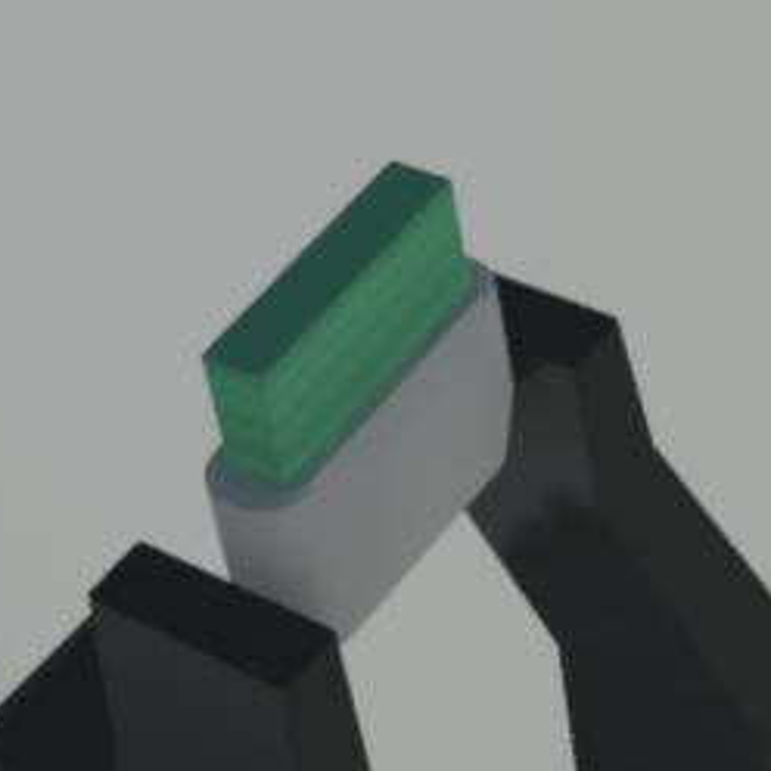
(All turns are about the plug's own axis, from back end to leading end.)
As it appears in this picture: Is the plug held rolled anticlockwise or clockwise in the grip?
Anticlockwise
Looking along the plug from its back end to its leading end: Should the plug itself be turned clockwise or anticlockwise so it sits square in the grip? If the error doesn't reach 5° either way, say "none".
none
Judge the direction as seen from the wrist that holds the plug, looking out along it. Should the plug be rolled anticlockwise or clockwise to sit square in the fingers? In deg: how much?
Anticlockwise, 2°
